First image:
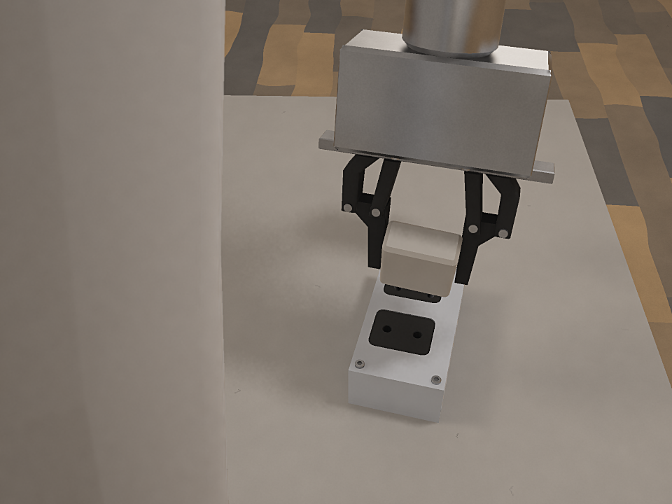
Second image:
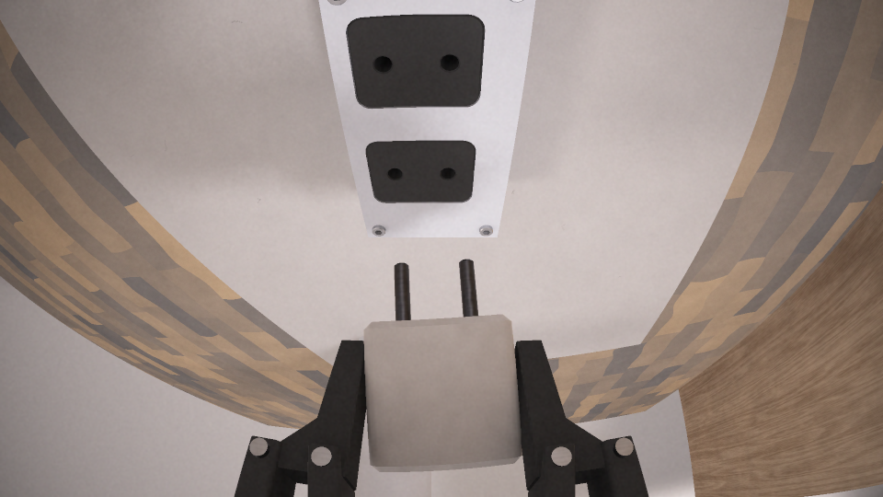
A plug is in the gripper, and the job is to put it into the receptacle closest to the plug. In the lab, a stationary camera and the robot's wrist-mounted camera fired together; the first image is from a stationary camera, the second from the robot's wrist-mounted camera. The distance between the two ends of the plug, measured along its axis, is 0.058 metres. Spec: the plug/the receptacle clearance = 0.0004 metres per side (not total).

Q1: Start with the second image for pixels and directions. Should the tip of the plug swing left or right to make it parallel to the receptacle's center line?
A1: Right
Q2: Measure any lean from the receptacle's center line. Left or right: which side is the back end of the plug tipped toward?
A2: Right
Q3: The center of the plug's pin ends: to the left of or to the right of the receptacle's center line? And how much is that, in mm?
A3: Right, 4.9 mm
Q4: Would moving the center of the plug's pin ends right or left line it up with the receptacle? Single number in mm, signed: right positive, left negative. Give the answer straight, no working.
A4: -4.9
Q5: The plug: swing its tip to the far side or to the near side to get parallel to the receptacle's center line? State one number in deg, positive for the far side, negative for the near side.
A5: 16
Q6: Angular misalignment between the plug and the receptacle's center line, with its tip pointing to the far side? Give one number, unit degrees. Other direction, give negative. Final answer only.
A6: -16
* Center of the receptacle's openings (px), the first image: (402, 331)
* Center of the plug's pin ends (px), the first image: (414, 291)
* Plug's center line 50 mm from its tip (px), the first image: (421, 248)
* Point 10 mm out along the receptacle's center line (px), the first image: (403, 321)
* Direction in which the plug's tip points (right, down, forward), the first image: [0.02, 0.49, 0.87]
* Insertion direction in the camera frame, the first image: [0.01, 0.72, 0.69]
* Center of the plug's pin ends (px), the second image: (433, 262)
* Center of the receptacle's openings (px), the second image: (421, 174)
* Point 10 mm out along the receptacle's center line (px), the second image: (420, 193)
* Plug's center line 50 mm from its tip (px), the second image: (444, 437)
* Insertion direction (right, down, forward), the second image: [0.00, -0.81, 0.59]
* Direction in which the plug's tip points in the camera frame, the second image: [-0.06, -0.94, 0.34]
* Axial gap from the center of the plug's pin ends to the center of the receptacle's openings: 38.0 mm
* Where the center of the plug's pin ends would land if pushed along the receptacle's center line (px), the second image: (435, 174)
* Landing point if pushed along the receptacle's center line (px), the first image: (410, 333)
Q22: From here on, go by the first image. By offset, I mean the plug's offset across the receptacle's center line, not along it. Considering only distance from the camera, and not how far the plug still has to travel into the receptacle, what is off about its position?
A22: It is too close to the camera
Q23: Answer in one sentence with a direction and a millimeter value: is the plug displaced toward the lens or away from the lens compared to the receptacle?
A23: It is displaced 0.8 mm toward the lens.
